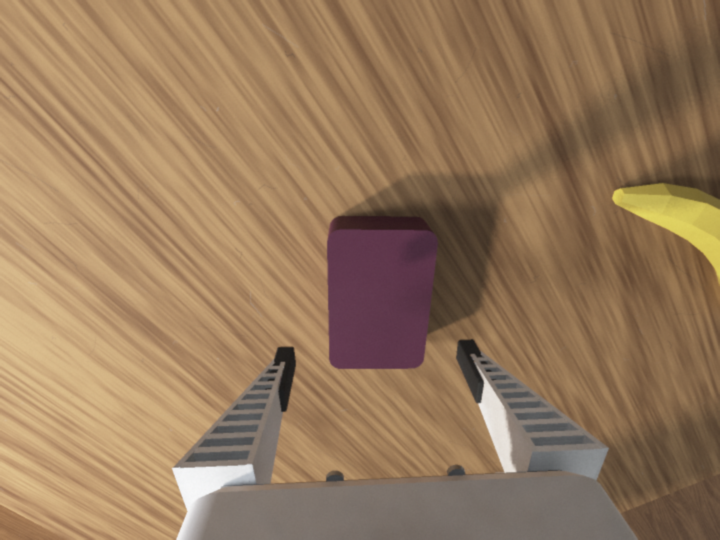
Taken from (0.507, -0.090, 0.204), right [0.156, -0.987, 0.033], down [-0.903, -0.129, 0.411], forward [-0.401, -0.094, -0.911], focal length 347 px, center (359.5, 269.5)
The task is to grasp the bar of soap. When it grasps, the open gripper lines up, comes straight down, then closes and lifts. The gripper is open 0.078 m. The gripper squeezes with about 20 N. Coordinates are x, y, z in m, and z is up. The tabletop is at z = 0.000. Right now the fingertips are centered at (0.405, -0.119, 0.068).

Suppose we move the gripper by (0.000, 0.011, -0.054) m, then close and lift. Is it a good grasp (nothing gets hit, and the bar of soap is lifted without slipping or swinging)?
No.

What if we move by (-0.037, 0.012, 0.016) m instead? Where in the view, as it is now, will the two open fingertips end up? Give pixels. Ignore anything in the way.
(259, 435) and (421, 428)

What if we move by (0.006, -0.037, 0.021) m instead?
(376, 384) and (556, 376)

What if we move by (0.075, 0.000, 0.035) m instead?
(299, 231) and (554, 223)

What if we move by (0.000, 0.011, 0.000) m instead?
(272, 353) and (435, 346)
